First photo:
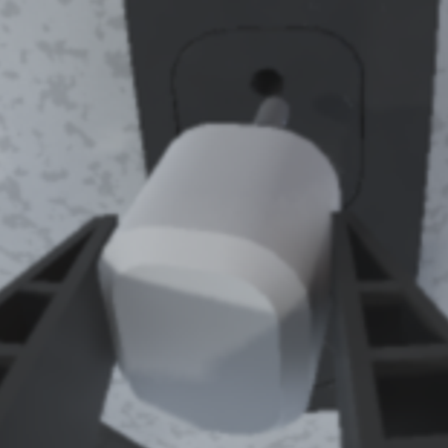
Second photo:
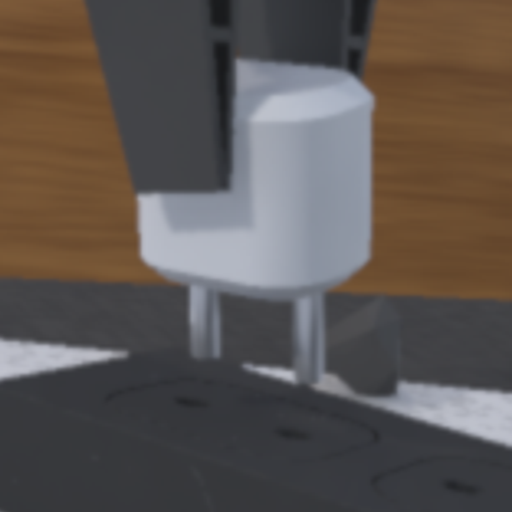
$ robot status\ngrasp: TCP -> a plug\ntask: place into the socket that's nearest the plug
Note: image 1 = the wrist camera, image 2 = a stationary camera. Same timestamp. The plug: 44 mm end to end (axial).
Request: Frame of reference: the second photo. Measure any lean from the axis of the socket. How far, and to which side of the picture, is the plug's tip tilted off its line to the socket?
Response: 9° to the right

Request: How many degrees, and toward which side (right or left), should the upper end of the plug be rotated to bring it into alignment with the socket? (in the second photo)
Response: 9° to the right

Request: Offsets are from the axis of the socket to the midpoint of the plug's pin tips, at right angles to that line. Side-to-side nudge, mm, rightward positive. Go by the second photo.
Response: -1 mm

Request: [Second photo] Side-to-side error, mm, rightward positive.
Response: 1 mm

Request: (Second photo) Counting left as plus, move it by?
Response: 1 mm

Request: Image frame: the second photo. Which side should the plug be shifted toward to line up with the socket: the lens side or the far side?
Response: the lens side

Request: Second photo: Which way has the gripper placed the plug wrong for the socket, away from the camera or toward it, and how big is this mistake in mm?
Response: Away from the camera, 1 mm.

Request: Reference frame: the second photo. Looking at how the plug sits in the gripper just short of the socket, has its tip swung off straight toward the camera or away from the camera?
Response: Its tip has swung 8° away from the camera.
